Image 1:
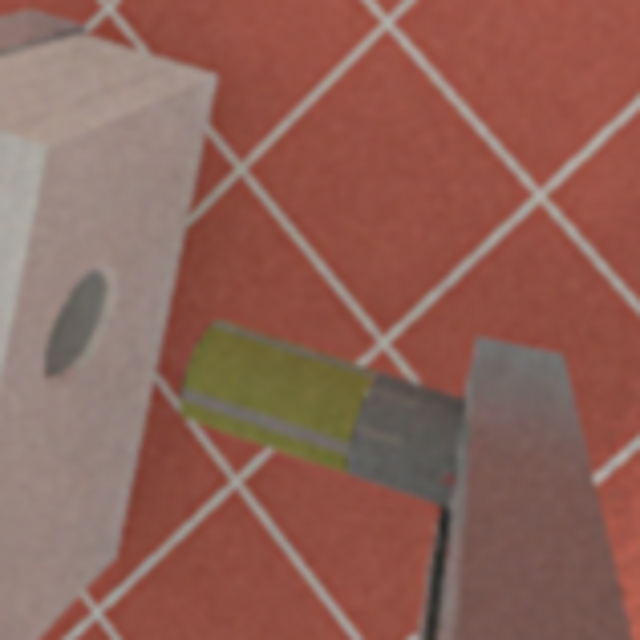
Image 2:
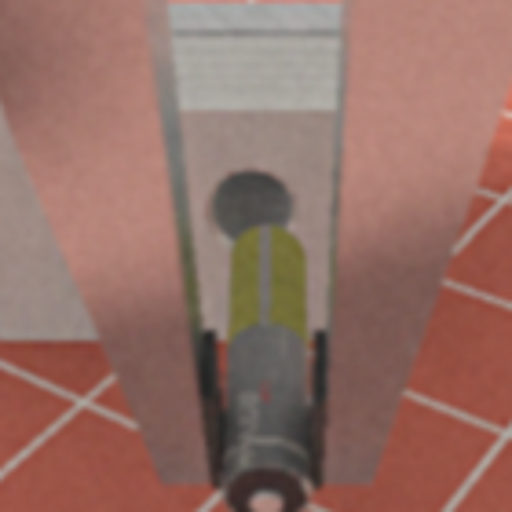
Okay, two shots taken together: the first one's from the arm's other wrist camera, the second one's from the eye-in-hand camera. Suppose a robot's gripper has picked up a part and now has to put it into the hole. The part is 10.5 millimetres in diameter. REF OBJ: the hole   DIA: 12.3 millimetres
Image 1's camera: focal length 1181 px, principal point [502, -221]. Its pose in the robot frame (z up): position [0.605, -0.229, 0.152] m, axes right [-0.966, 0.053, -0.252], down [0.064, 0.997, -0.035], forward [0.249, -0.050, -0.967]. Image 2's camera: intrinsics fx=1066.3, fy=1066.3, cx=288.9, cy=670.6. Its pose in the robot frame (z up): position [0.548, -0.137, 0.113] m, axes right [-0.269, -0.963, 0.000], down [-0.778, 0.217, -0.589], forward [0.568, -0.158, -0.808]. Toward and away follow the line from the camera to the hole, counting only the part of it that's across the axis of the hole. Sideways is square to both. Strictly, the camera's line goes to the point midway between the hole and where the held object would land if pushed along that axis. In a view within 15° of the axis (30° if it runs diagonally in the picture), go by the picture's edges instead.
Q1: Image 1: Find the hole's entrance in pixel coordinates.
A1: [82, 325]
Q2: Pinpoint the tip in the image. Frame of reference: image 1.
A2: [200, 367]
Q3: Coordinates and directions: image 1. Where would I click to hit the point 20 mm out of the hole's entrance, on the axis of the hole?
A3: [228, 380]
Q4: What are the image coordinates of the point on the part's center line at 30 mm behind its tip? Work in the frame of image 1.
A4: [449, 450]
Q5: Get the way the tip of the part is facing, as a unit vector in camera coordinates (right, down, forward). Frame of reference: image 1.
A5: [-0.96, -0.20, 0.20]
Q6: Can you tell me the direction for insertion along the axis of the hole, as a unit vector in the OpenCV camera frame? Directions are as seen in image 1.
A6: [-0.94, -0.21, 0.25]
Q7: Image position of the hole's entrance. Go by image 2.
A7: [252, 212]
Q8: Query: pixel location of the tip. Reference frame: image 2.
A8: [268, 257]
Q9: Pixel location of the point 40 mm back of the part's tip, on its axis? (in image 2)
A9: [266, 472]
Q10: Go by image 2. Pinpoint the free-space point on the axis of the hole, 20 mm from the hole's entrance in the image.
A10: [249, 292]
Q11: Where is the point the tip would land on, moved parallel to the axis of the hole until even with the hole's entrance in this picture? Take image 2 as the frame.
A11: [269, 187]
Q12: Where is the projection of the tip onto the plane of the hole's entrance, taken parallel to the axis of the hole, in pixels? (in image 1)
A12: [66, 317]
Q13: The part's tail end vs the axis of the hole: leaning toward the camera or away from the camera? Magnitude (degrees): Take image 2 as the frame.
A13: Away, 3.3°
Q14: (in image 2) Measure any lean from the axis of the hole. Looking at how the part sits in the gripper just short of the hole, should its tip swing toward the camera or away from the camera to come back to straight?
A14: Its tip should swing 3.3° away from the camera.
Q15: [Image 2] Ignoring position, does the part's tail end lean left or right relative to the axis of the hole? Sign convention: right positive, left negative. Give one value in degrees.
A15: +0.5
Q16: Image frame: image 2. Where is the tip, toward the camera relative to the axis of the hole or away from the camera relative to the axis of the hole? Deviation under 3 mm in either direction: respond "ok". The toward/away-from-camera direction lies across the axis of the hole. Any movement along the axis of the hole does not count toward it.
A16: Toward
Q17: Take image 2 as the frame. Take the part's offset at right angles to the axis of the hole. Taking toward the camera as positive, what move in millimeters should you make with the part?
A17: -4.2 mm
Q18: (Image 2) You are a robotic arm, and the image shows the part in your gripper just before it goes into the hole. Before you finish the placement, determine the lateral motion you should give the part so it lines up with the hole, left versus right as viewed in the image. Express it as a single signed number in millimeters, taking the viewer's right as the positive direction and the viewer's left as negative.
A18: -2.5 mm
